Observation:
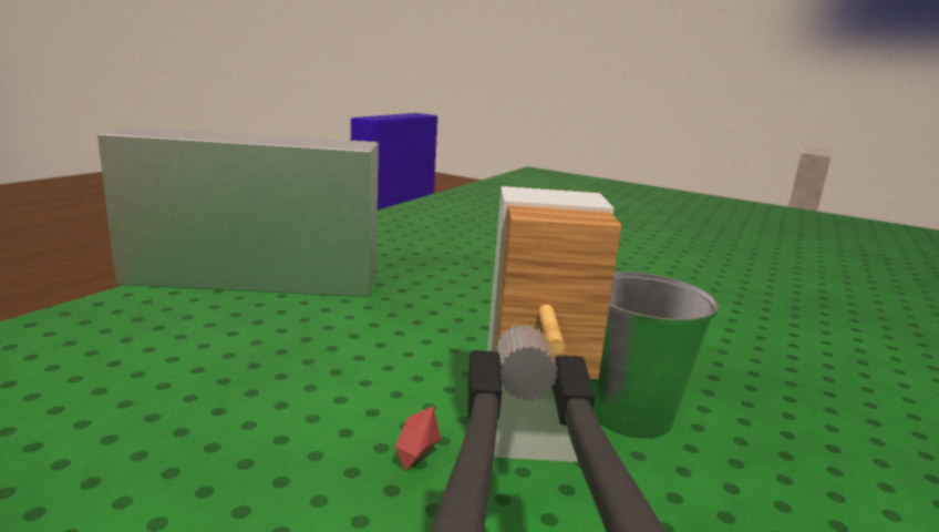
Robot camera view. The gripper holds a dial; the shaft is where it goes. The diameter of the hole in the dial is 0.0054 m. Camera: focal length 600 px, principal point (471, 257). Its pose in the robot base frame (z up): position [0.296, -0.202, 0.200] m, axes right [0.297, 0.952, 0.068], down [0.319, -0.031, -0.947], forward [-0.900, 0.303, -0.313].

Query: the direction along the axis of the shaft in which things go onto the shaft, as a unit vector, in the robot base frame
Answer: [-0.95, 0.30, 0.00]
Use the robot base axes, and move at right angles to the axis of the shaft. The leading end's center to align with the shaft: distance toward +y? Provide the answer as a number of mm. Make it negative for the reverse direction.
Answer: +9.6
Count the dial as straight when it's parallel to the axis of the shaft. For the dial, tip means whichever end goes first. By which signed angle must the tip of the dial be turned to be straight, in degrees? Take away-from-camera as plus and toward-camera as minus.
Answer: -6°
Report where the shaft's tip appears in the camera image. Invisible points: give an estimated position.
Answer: (556, 346)
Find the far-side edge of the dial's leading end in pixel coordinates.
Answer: (528, 371)
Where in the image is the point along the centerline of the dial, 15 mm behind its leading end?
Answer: (527, 368)
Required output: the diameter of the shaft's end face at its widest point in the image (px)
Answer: 17 px
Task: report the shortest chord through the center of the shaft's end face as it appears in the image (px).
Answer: 15 px
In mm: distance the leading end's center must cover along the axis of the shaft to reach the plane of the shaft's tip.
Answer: 1.0 mm
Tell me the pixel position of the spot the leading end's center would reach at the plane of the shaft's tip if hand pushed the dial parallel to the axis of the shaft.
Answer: (522, 347)
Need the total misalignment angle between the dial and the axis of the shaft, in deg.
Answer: 7°
